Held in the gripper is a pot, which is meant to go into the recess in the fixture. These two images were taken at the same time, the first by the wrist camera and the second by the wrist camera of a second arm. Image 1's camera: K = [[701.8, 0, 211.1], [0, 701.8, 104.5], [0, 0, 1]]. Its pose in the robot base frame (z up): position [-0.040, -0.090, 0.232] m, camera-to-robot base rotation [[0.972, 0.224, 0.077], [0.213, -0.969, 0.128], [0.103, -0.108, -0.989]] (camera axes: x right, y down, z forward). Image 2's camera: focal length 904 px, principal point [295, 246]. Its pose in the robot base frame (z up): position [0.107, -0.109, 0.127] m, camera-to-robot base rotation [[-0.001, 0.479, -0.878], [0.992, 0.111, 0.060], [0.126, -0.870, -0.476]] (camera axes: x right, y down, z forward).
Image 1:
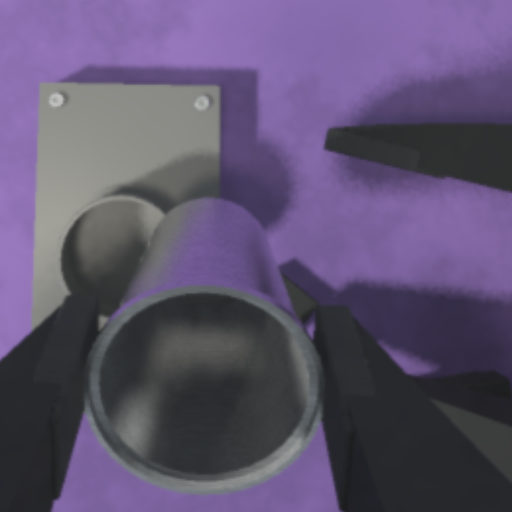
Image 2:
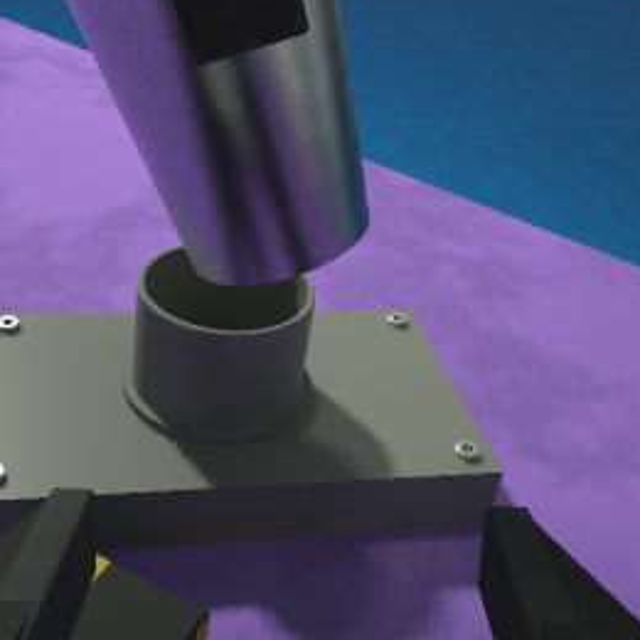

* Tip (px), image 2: [280, 236]

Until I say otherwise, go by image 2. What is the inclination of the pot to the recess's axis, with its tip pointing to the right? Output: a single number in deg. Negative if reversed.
22

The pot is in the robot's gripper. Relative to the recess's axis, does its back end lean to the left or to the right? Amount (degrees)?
Left, 22 degrees
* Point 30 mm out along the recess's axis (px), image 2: [242, 137]
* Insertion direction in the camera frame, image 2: [-0.13, 0.87, 0.48]
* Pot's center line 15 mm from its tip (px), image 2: [254, 151]

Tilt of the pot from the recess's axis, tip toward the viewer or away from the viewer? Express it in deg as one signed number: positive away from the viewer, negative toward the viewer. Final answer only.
-2
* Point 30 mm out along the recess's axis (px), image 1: [116, 272]
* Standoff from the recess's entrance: 22.4 mm
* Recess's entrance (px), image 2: [227, 283]
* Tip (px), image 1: [209, 254]
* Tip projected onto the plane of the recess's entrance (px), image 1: [201, 245]
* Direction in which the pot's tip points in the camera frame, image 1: [0.01, -0.26, 0.97]
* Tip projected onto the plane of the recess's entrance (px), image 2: [264, 351]
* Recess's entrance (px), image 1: [119, 258]

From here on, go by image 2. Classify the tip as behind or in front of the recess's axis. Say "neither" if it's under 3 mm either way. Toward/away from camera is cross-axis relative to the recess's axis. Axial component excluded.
In front

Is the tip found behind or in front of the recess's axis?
In front
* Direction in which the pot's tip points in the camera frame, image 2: [0.25, 0.86, 0.44]
